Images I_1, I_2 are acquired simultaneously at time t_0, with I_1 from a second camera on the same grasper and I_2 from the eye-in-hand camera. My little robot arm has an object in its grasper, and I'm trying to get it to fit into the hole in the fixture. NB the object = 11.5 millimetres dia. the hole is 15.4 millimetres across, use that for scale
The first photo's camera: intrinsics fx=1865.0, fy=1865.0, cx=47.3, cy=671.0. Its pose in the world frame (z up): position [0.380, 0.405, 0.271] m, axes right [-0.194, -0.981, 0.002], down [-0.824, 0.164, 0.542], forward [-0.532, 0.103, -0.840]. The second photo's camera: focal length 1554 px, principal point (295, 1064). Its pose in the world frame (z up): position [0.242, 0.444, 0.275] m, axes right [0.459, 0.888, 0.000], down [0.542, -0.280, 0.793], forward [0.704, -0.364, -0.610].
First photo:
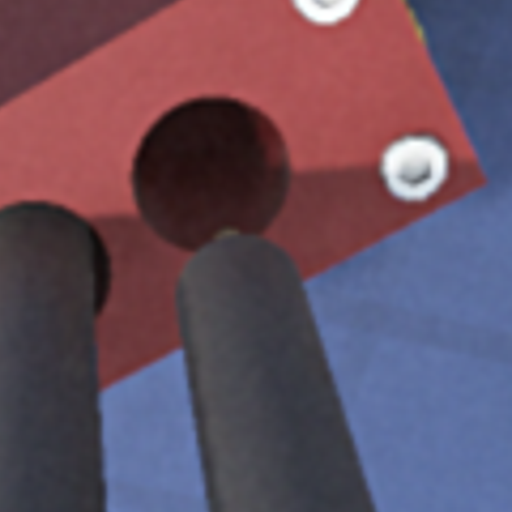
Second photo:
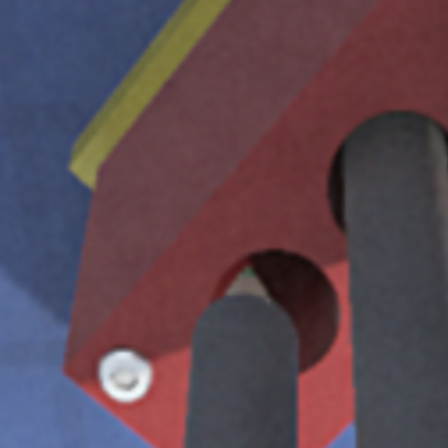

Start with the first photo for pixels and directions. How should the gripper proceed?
Move the object 5.8 mm towards the camera. Then push it straight in.
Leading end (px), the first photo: (224, 233)
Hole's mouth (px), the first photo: (211, 176)
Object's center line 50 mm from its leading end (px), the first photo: (279, 464)
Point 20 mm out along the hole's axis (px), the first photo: (228, 250)
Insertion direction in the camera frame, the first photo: [0.00, -0.54, 0.84]
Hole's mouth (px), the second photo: (275, 316)
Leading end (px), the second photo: (247, 273)
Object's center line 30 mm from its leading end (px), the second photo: (242, 415)
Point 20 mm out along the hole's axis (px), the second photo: (273, 408)
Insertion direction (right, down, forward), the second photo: [0.00, -0.79, 0.61]
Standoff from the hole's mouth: 0.1 mm
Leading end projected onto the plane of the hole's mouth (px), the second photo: (247, 273)
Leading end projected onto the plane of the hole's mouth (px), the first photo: (224, 233)
